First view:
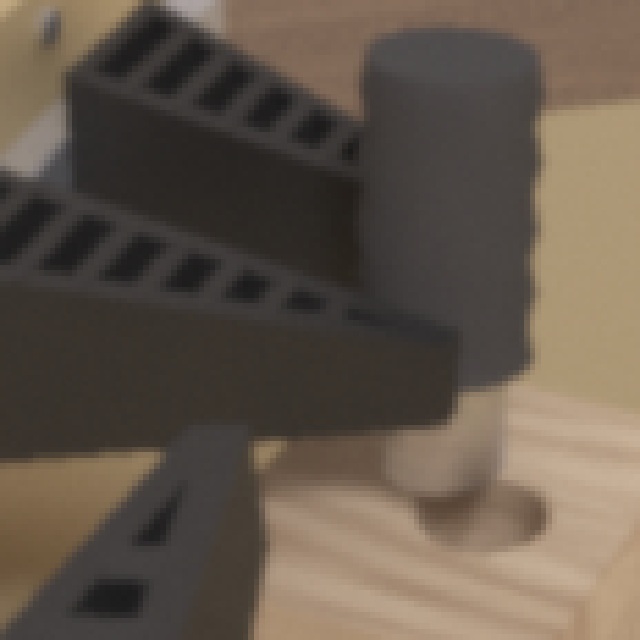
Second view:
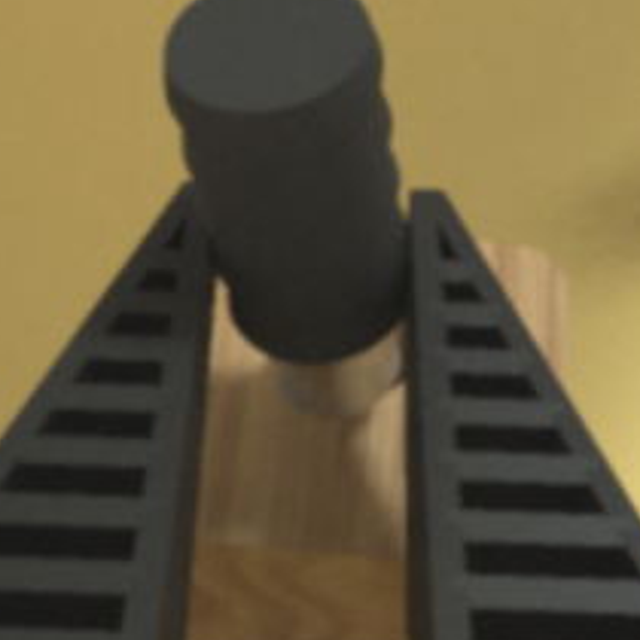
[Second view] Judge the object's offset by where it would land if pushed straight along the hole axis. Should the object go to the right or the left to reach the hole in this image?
The right

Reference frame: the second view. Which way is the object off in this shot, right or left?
It's off to the left.

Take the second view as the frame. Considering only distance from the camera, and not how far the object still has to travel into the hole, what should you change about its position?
Move it farther from the camera

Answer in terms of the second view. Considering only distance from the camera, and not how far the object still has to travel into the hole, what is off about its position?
It is too close to the camera

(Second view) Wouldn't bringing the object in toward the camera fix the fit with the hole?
No

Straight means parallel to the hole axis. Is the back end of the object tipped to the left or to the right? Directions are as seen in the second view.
left
